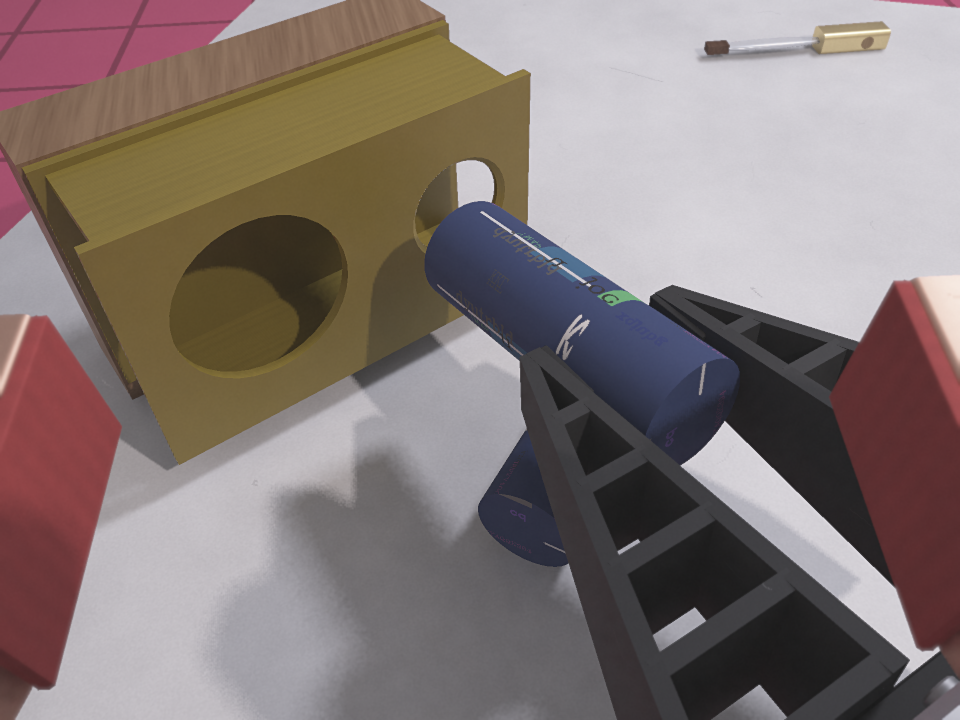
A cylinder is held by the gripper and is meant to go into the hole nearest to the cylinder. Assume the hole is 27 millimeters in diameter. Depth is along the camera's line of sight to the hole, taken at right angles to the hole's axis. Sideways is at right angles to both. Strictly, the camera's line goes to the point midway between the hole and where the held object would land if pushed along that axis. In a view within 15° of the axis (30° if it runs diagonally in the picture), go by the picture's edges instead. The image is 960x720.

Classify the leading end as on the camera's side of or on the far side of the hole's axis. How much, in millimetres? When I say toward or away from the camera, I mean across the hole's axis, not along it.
13.0 mm to the camera's side

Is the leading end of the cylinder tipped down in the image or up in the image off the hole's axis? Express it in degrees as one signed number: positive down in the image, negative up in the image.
3

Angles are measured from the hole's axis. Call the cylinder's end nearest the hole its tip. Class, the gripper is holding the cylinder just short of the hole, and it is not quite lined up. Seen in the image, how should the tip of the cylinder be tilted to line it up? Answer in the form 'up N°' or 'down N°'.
up 3°

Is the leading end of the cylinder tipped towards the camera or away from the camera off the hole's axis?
Away

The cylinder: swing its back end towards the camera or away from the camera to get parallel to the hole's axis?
Away
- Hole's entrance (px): x=460, y=209
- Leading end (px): x=468, y=250
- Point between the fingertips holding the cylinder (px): x=597, y=346
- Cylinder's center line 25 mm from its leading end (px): x=533, y=298
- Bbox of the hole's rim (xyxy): [418, 162, 500, 253]
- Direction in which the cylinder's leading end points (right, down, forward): [-0.58, -0.51, 0.63]
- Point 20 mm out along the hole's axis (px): x=506, y=246
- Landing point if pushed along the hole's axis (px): x=418, y=207
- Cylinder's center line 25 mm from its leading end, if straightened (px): x=534, y=306
